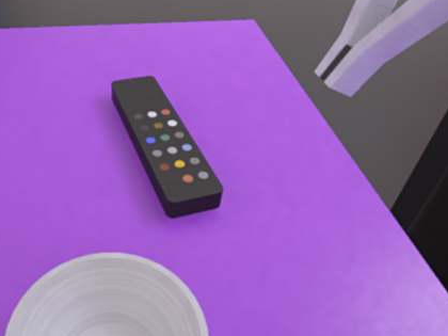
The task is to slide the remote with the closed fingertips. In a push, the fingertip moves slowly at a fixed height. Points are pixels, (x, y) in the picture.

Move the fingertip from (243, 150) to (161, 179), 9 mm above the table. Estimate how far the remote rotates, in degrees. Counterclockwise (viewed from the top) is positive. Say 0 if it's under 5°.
-27

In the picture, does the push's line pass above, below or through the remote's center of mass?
Below it

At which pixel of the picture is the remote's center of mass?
(159, 136)

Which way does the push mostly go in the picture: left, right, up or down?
left
